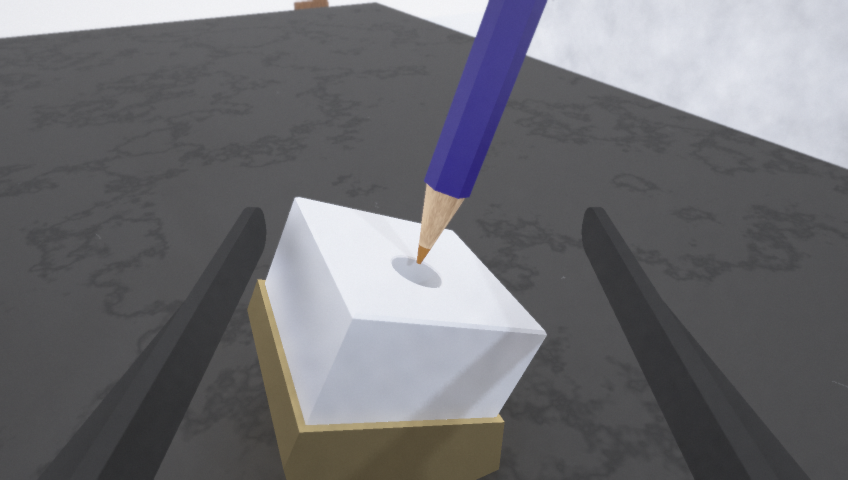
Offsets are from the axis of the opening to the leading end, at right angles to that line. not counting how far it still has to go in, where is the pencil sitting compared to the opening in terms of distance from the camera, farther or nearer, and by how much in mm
farther, 4 mm

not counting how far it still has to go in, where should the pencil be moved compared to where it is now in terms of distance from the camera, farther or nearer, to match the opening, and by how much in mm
nearer, 4 mm

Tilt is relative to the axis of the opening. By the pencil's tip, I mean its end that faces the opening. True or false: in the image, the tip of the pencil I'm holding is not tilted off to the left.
True

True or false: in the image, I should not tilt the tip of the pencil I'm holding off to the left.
False
